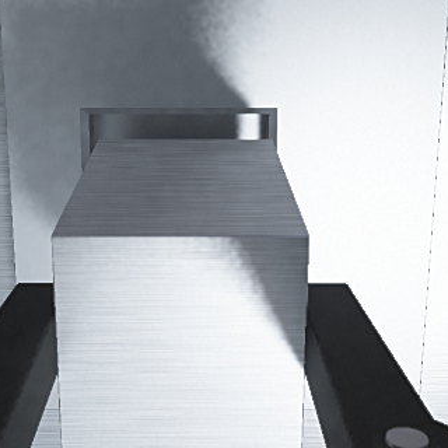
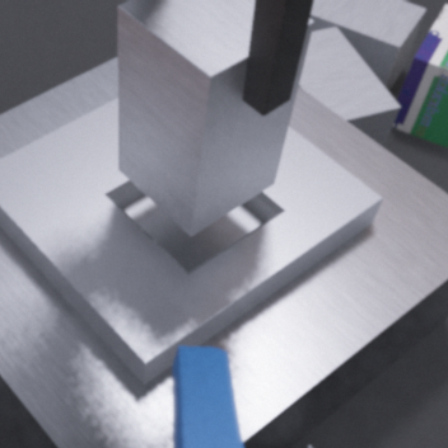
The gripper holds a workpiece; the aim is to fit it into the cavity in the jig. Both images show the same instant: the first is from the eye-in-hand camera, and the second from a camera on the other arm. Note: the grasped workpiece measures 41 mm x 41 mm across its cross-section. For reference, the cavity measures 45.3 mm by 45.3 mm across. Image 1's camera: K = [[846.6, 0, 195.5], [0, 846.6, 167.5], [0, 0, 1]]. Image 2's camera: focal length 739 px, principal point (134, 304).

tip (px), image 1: (185, 221)
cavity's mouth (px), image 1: (179, 202)
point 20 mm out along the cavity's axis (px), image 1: (177, 228)
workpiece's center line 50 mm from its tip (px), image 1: (182, 306)
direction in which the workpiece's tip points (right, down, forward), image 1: [0.00, -0.26, 0.97]
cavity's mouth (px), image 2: (194, 202)
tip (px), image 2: (196, 177)
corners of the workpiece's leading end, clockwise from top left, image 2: (118, 170), (200, 123), (274, 184), (190, 237)
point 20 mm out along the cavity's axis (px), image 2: (199, 165)
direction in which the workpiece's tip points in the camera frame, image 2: [-0.02, 0.56, 0.83]
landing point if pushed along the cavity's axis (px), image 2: (193, 198)
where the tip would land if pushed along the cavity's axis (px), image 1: (186, 206)

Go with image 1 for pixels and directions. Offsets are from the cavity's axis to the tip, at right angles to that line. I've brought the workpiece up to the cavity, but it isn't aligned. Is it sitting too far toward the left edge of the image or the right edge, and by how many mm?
The right edge, 1.9 mm

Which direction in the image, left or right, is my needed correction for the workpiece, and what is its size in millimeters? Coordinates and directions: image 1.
Left, 1.9 mm

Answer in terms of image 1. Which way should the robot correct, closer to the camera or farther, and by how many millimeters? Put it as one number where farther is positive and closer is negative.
-1.0 mm

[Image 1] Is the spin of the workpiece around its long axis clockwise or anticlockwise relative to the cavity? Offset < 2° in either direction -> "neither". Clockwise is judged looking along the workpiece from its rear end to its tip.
neither
